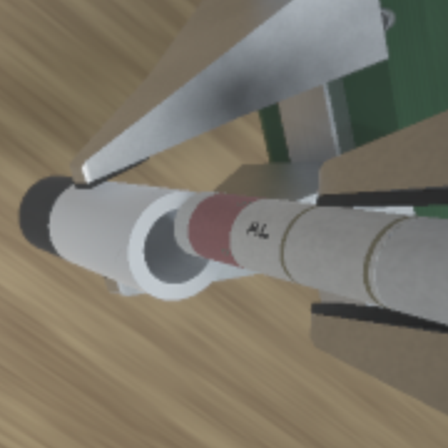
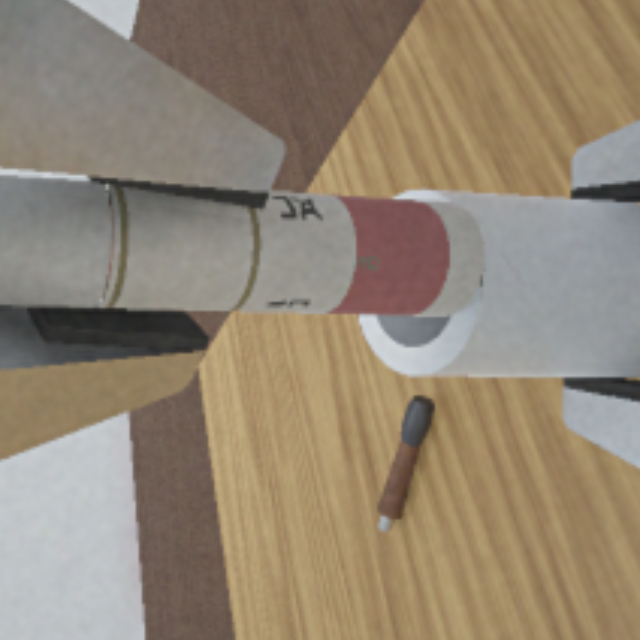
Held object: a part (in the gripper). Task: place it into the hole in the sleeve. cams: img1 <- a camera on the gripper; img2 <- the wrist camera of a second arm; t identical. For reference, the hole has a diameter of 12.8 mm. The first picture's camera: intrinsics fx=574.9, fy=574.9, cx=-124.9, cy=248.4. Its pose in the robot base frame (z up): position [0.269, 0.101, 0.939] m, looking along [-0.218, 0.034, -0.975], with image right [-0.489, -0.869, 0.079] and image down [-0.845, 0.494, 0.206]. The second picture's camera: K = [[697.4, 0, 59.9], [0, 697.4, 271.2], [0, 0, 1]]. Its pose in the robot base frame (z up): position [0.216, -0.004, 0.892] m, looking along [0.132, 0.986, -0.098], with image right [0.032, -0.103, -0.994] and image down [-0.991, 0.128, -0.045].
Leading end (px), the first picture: [201, 223]
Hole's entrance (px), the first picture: [179, 246]
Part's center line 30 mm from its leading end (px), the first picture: [390, 260]
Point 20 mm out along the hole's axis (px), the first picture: [283, 273]
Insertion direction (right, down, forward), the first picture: [-0.16, -0.18, 0.97]
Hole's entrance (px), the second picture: [410, 282]
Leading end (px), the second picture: [443, 259]
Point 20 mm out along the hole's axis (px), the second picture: [218, 275]
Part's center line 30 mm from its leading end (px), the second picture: [127, 245]
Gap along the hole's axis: 0 mm
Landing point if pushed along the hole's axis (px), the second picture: [445, 259]
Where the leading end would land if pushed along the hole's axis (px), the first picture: [200, 223]
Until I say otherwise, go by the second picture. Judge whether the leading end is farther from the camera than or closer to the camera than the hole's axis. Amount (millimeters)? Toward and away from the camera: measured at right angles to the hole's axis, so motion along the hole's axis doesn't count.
Closer, 5 mm
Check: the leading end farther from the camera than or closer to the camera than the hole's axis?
Closer
